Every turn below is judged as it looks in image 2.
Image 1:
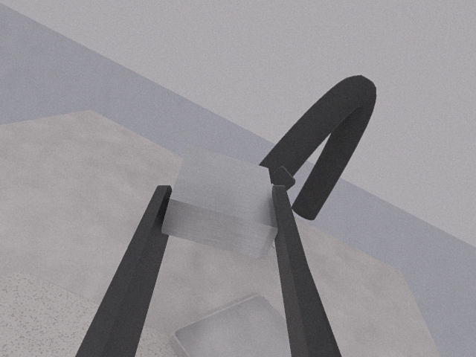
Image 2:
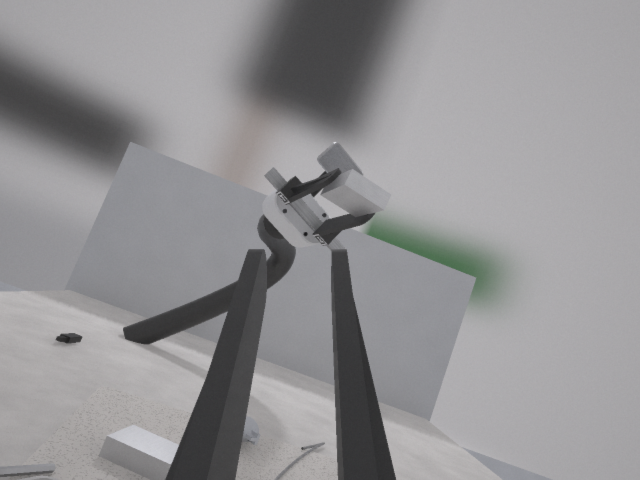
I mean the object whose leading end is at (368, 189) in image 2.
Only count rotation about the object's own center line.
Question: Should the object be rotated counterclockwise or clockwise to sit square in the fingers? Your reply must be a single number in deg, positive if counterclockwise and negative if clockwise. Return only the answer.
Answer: -18
